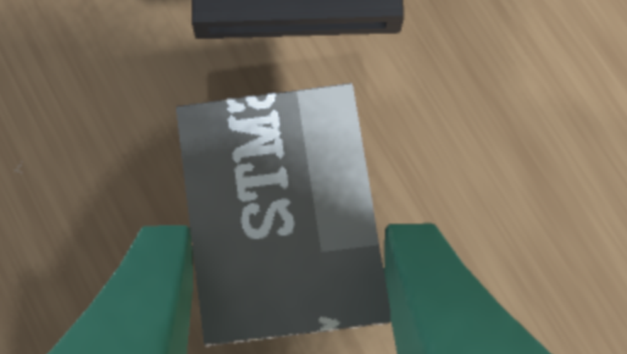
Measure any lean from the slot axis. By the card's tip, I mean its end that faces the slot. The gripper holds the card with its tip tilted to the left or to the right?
The tip is tilted to the left.
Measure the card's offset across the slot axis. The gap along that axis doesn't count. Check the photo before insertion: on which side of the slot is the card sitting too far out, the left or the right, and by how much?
The left, 4.7 mm
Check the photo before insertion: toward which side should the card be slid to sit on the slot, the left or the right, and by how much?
The right, 4.7 mm
